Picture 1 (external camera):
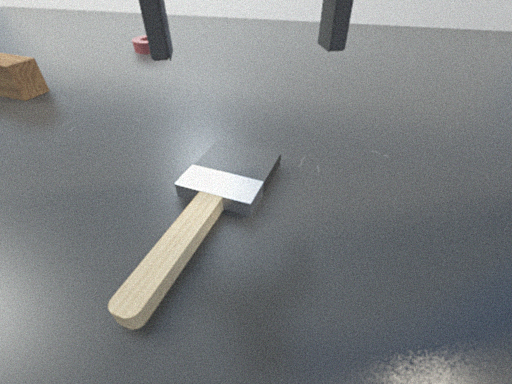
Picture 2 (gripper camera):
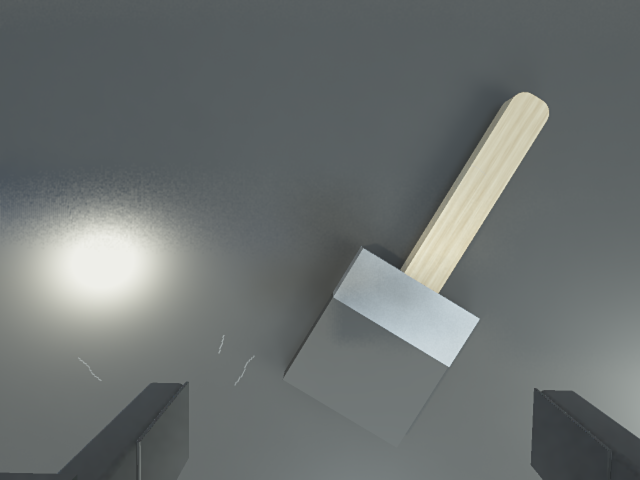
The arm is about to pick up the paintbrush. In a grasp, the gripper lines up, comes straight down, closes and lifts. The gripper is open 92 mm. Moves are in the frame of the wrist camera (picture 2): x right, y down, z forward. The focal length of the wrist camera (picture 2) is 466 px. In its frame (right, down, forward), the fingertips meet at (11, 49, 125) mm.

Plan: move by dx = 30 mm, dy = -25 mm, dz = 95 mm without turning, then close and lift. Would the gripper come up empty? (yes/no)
no

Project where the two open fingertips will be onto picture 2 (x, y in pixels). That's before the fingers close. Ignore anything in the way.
(309, 289) and (503, 292)

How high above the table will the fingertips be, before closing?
3 mm
